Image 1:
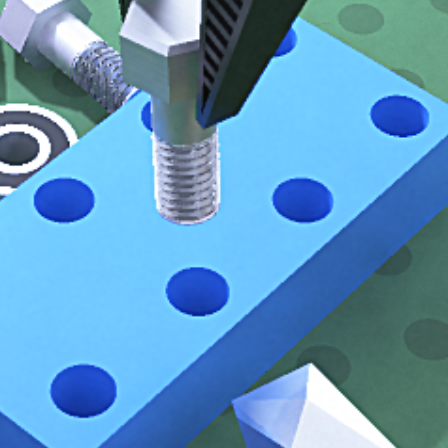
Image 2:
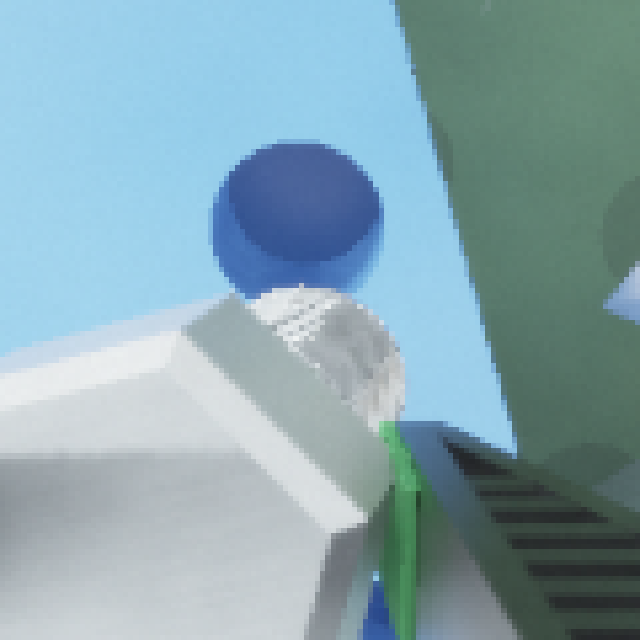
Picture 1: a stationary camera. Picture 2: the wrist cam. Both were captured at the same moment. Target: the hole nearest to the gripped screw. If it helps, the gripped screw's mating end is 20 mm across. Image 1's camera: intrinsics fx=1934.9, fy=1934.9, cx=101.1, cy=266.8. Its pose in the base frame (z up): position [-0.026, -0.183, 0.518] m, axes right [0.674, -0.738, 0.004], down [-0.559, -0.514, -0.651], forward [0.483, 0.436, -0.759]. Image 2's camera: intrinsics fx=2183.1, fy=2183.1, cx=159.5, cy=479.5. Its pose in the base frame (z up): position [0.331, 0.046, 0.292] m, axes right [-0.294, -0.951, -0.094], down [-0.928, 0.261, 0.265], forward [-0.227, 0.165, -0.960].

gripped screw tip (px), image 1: [188, 206]
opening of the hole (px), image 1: [197, 291]
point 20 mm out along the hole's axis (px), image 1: [200, 251]
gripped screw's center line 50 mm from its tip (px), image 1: [182, 71]
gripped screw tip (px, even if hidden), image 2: [311, 382]
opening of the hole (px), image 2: [297, 228]
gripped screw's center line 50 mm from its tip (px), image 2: [185, 510]
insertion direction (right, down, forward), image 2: [0.09, -0.26, 0.96]
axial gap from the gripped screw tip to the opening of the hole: 48.4 mm
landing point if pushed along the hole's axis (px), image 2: [322, 293]
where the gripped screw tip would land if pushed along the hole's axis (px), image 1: [182, 307]
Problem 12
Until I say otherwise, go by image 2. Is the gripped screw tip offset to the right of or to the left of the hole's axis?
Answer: right
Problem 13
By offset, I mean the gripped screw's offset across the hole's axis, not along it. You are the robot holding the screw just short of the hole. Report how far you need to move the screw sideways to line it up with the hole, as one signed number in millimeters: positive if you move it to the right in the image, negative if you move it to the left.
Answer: -3.2 mm
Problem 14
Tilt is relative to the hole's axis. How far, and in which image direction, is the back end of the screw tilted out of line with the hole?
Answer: 10° to the left
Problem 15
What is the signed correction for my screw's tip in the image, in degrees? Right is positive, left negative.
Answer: -10°
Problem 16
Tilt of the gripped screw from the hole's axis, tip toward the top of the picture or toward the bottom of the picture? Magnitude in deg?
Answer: down, 1°
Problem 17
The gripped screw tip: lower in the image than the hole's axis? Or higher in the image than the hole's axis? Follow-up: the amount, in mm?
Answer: lower, 7.8 mm
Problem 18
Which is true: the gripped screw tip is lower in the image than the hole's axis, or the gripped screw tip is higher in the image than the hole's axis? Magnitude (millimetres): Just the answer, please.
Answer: lower, 7.8 mm
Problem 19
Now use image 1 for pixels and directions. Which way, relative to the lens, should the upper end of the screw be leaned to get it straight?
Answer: Toward the lens
